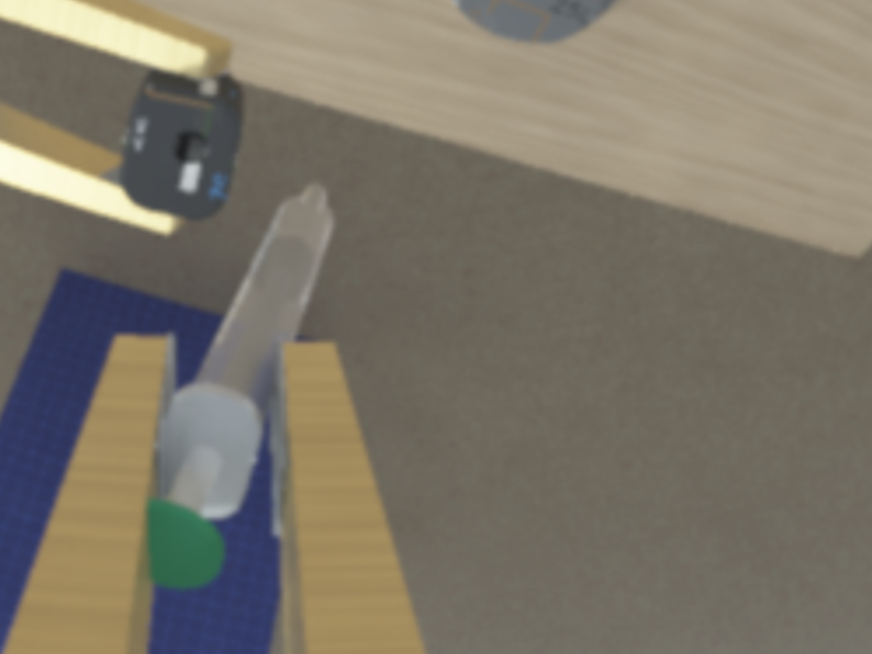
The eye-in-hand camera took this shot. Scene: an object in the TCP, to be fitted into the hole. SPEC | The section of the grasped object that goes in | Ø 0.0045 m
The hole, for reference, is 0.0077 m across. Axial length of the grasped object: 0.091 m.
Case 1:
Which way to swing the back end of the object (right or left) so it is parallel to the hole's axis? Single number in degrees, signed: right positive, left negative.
12

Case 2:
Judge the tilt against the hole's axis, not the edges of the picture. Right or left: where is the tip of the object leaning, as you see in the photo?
right

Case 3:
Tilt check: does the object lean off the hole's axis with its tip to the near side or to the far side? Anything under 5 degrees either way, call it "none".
none
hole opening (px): (190, 147)
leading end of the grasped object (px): (316, 192)
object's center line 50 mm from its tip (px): (257, 336)
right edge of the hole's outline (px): (209, 148)
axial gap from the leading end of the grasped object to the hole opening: 22.1 mm
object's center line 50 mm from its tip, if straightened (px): (335, 343)
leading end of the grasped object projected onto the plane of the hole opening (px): (310, 149)
